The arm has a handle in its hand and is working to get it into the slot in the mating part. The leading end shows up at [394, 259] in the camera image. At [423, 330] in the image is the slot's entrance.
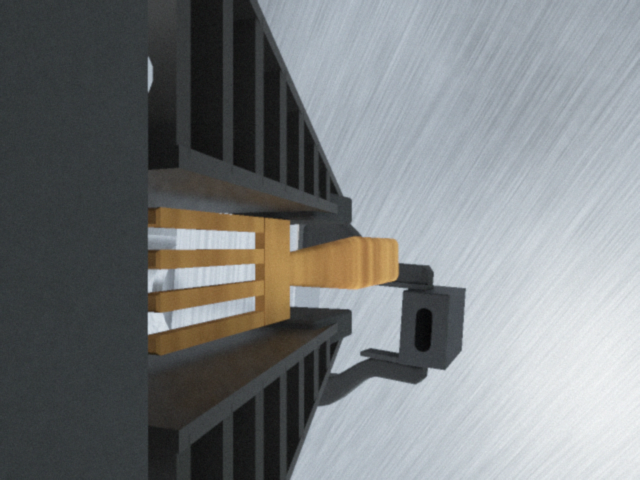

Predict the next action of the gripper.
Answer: Turn the handle 3° clockwise, as seen from its tail end. Move the handle 7 mm to the right and 24 mm toward the bottom of the picture. Then guide it straight in.
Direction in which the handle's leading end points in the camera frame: [0.38, 0.00, 0.92]
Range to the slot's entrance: 19.0 cm
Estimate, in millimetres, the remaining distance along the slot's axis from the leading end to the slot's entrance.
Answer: Unclear from nearly end-on: probably 0 to 18 mm. A look from the side would help.
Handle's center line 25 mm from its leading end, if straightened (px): [372, 260]
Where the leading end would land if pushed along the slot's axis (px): [401, 259]
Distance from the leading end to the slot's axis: 25 mm
